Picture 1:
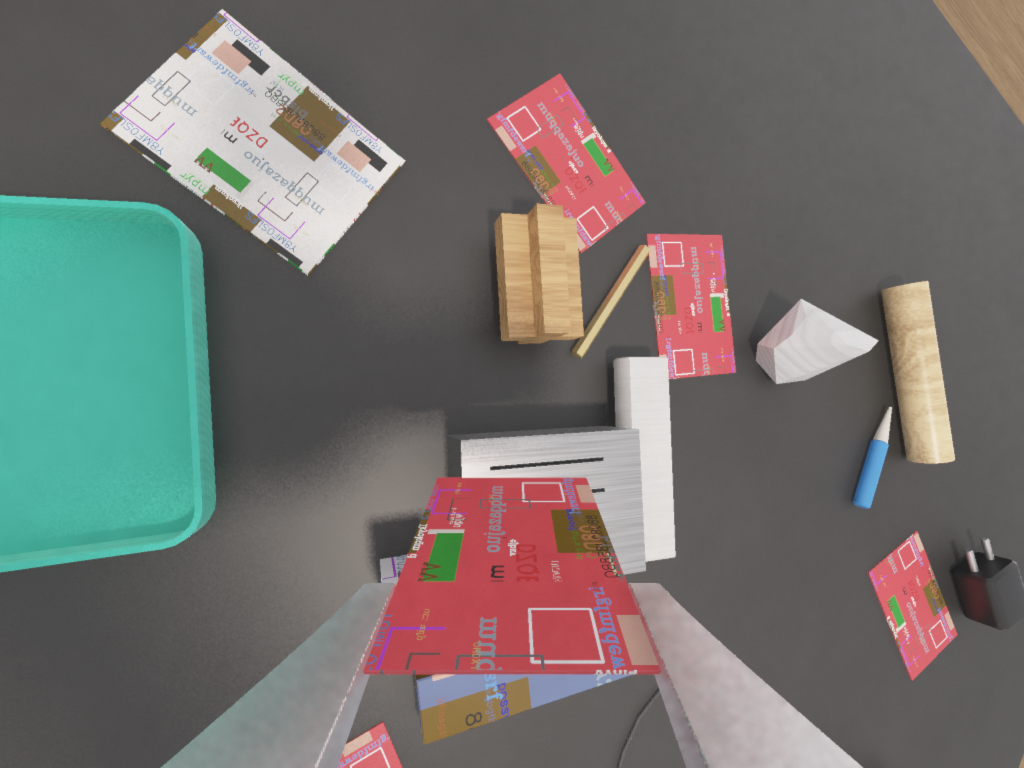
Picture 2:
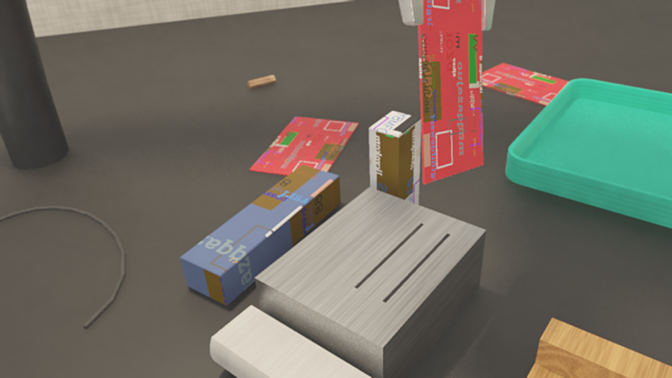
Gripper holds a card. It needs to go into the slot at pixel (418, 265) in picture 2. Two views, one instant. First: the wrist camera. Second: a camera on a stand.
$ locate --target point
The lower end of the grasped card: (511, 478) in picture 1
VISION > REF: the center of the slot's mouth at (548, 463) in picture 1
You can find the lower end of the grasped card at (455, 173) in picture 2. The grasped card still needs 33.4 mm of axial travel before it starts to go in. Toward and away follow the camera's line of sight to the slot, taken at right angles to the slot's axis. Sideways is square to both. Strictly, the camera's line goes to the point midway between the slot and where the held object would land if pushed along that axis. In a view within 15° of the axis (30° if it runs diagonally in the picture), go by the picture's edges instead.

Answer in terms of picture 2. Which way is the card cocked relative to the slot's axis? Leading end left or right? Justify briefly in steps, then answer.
Leading end at (455, 173)
50 mm back along its center line: (453, 57)
If it were straight, that would be at (463, 65)
The difference has a component of 9.9 px left
At about 2.5 px/mm, that's 9.9 / 2.5 = 4.0 mm
Its back end leans asin(4.0 / 50) = 5° that way, so its leading end points right
=> Right
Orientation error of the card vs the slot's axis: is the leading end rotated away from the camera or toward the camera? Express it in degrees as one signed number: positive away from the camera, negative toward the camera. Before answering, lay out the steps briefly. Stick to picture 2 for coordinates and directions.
If it were straight, the card would be seen about 58° from end-on
It's seen about 81° from end-on
Its back end leans 81 - 58 = 23° away from the camera, so its leading end points toward the camera
=> -23
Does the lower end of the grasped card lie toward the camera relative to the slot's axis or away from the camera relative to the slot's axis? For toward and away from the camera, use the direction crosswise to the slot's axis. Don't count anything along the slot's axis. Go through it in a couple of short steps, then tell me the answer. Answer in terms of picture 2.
Picture 2: leading end at (455, 173), slot at (418, 265)
Picture 1: leading end at (511, 478), slot at (548, 463)
Let g be the gap along the axis, d the offset away from picture 2's camera, and s the offset to the right in picture 2
s ≈ 13.7 mm
In picture 2 it looks 40.9 mm out along the axis: 0.76 g + 0.65 d - 0.02 s = 40.9
In picture 1 it looks -11.3 mm out along the axis: 0.39 g - 0.61 d - 0.69 s = -11.3
Solving: g = 33.4 mm, d = 24.4 mm
=> Away
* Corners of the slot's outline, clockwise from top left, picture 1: (491, 466), (602, 457), (602, 461), (491, 470)
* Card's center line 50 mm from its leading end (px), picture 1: (511, 558)
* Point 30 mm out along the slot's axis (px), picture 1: (577, 472)
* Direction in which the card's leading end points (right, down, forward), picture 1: [0.00, -0.21, 0.98]
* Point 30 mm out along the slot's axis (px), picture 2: (420, 210)
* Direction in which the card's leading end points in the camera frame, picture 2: [0.06, 0.98, 0.18]
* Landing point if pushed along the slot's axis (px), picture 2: (451, 233)
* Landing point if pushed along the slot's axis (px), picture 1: (488, 466)
